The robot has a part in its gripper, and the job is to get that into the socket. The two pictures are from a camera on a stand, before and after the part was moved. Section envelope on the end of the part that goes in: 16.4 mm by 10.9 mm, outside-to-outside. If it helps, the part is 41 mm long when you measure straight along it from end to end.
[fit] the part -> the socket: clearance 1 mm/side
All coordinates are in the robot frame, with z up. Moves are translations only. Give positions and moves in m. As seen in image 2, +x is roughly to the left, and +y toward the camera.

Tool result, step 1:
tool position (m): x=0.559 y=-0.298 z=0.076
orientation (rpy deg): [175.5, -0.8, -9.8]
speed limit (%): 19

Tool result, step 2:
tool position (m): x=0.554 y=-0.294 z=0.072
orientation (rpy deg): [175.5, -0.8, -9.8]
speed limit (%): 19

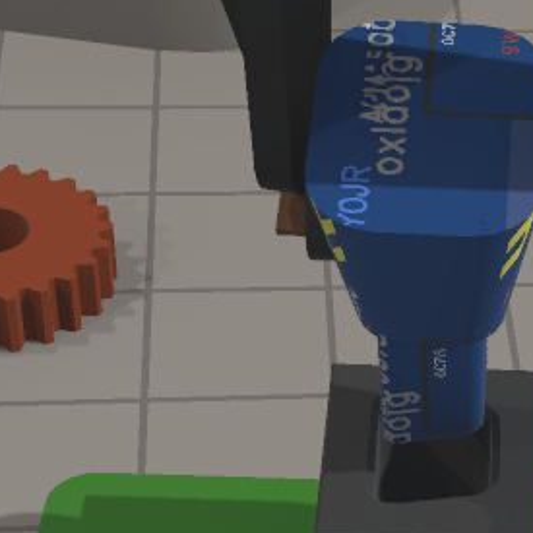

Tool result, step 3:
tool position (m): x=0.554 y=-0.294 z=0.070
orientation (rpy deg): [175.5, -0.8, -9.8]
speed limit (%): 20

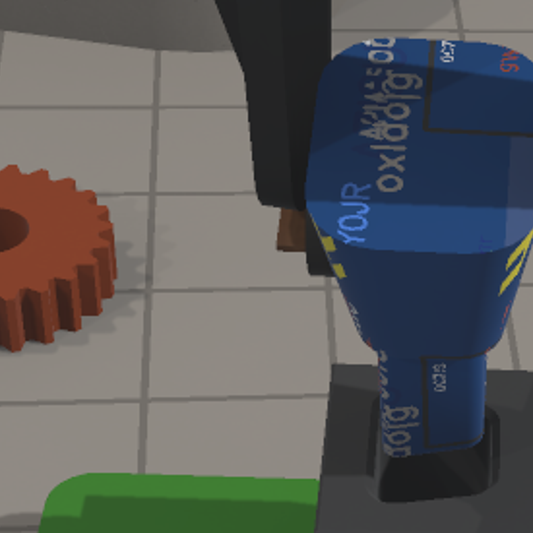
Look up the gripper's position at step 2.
x=0.554 y=-0.294 z=0.072

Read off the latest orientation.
[175.5, -0.8, -9.8]
